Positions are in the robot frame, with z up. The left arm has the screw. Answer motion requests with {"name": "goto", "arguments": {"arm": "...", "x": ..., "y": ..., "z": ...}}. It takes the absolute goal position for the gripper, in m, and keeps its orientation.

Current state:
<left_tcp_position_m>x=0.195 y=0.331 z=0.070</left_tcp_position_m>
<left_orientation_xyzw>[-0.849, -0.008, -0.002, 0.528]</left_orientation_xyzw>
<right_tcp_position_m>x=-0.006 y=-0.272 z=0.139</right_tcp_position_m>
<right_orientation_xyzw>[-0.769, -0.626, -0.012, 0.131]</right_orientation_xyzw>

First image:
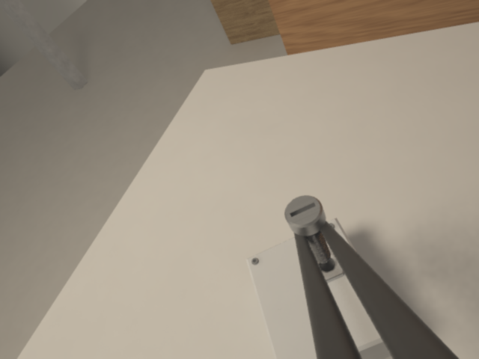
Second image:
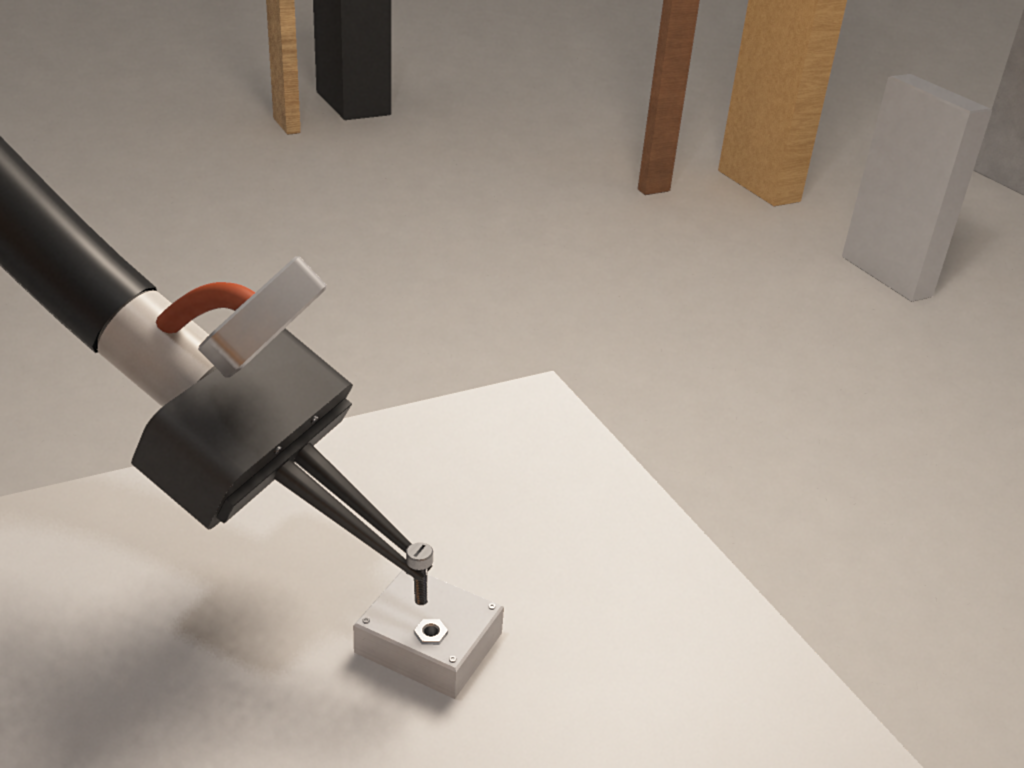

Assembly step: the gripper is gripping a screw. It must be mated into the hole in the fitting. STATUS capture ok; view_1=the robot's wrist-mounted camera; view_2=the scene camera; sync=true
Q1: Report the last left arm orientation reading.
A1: [-0.849, -0.008, -0.002, 0.528]
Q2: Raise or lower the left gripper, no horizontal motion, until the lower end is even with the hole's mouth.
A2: {"name": "goto", "arguments": {"arm": "left", "x": 0.195, "y": 0.331, "z": 0.050}}
